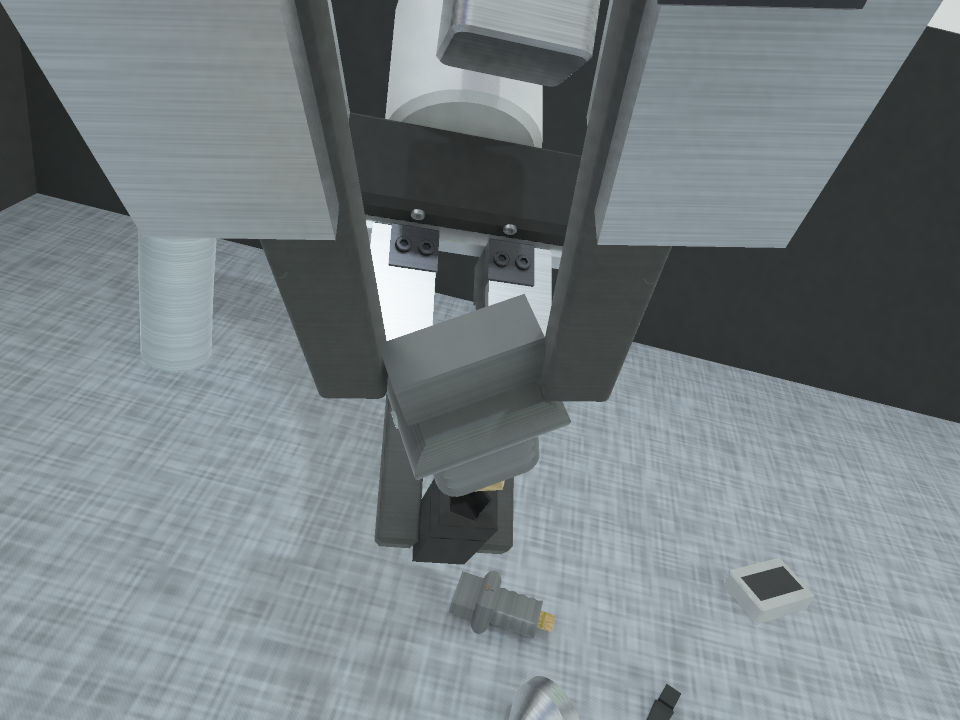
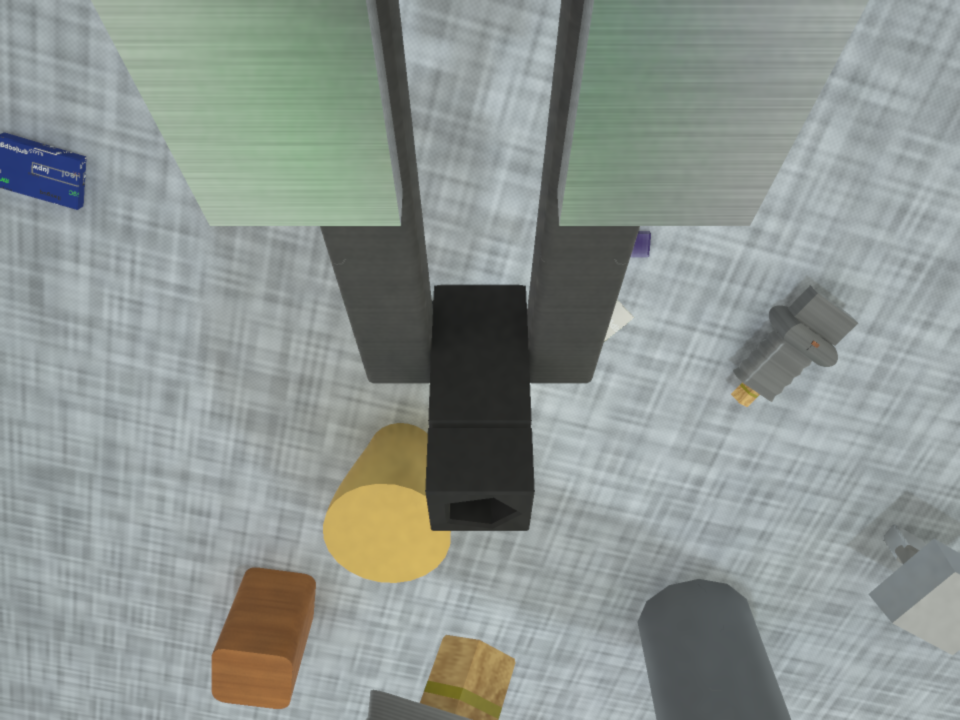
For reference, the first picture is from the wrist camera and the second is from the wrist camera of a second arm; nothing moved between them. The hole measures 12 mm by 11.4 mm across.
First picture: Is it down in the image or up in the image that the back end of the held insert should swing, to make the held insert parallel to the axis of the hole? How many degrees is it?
0°
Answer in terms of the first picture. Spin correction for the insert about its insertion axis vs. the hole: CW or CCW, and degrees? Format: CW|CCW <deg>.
CW 20
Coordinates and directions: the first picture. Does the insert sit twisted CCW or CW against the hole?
It sits twisted 20° CCW.
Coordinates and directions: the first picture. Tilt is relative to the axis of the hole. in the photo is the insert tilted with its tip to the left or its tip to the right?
right
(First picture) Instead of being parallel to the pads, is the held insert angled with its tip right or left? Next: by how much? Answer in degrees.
right, 6°
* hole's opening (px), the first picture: [468, 499]
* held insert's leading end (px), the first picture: [488, 473]
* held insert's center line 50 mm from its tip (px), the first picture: [470, 386]
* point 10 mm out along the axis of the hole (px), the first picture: [477, 487]
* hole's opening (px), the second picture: [480, 513]
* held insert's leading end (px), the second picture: [480, 649]
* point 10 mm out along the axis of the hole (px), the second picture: [480, 573]
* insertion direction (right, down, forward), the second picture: [0.00, -0.83, 0.55]
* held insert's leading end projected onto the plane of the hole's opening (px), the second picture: [480, 514]
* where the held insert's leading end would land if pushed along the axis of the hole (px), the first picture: [468, 499]
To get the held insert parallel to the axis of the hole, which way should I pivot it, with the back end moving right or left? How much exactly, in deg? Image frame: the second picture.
right, 19°
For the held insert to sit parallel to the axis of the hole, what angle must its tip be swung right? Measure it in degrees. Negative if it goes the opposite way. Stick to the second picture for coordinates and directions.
-19
